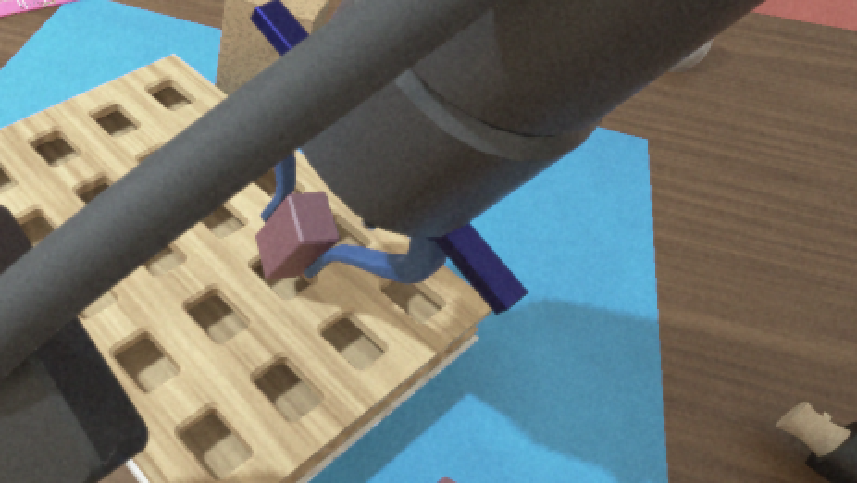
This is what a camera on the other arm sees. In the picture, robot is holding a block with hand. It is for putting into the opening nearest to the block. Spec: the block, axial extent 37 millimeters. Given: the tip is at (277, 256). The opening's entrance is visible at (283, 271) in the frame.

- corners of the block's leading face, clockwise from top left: (256, 236), (287, 234), (298, 275), (266, 278)
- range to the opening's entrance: 28.8 cm
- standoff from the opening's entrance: 8.7 mm
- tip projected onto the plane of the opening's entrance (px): (273, 269)
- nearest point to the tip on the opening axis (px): (286, 258)
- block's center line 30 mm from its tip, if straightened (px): (290, 205)
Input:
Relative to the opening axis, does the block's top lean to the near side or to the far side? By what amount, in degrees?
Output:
near side, 12°
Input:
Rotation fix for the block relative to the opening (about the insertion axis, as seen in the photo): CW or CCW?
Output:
CCW
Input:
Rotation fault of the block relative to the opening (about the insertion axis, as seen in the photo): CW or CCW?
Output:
CW
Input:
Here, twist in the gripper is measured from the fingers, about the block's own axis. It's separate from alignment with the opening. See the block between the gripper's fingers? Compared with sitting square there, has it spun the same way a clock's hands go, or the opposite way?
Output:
It has spun the same way as a clock's hands, by 25°.
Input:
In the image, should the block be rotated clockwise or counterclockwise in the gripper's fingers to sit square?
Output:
counterclockwise
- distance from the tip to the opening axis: 4.0 mm
